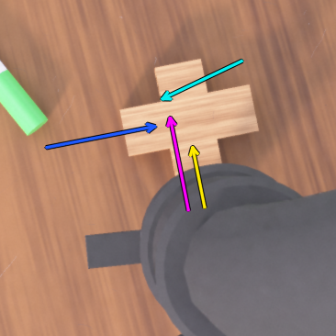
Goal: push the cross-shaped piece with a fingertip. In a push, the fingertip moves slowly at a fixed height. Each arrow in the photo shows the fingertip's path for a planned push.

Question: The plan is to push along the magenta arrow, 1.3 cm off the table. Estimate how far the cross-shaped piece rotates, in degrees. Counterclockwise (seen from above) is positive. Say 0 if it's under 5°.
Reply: -22
